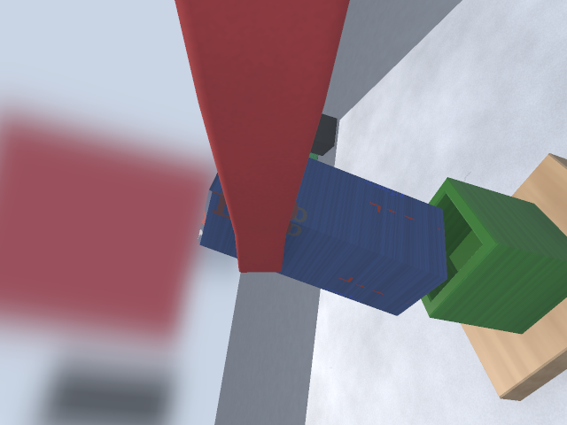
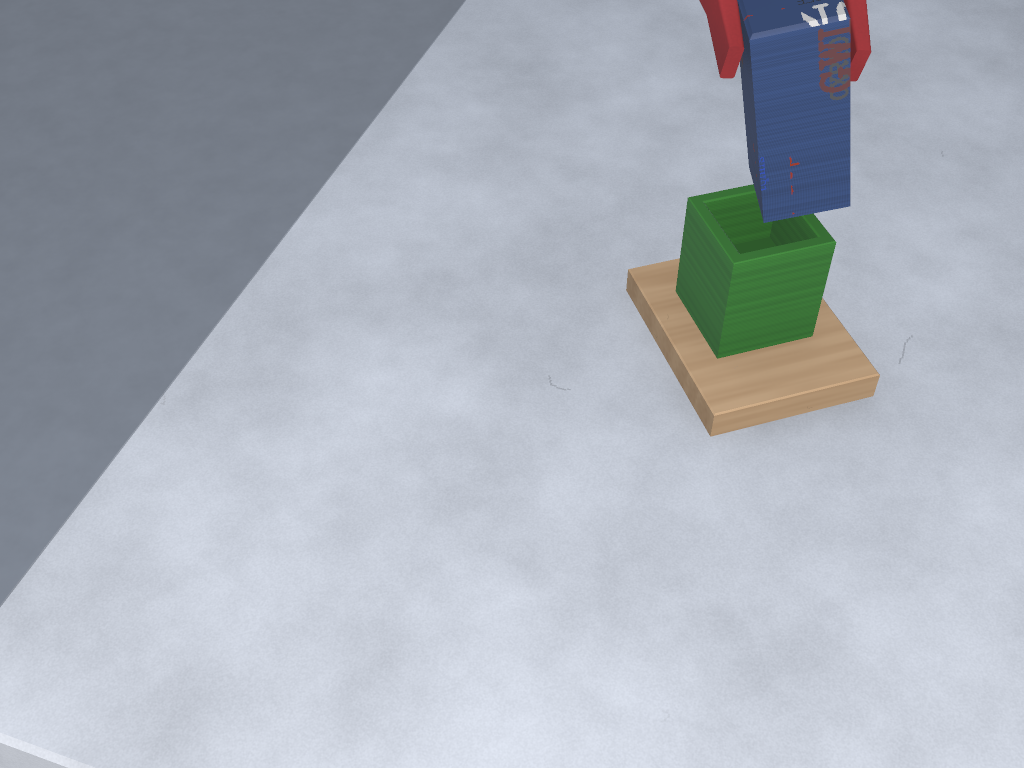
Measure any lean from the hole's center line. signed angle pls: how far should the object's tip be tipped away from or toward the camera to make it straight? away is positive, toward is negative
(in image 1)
+11°
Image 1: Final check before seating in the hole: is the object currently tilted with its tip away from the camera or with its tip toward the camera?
It is tilted with its tip 11° toward the camera.
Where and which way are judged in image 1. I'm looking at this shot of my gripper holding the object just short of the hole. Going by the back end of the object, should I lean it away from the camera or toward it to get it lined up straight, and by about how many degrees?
Toward the camera, 11°
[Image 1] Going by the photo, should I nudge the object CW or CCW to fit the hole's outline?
Nudge it 15° CCW.
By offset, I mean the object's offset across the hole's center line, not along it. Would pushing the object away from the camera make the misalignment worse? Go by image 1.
No
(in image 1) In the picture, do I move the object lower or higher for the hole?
Move it higher in the picture.
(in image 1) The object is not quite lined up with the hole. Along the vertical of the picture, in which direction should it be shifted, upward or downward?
Upward
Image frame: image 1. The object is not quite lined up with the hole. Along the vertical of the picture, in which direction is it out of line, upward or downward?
Downward
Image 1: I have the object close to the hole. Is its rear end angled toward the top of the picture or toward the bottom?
Top
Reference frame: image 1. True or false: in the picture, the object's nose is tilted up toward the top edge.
False
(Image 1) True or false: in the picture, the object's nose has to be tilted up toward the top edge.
True
